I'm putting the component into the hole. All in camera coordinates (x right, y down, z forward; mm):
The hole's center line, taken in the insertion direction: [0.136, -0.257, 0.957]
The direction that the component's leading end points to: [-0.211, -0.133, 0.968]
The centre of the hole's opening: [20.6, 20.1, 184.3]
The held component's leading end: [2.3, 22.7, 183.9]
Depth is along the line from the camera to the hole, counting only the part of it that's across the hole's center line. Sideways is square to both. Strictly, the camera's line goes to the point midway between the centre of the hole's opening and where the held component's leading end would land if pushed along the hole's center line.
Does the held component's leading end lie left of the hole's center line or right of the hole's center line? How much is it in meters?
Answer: left, 0.0173 m
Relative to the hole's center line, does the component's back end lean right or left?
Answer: right
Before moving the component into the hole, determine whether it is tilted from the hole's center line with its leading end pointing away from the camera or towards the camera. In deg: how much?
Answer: away, 11 deg
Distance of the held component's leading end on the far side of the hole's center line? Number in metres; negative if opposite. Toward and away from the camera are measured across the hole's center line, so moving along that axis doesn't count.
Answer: 0.0055
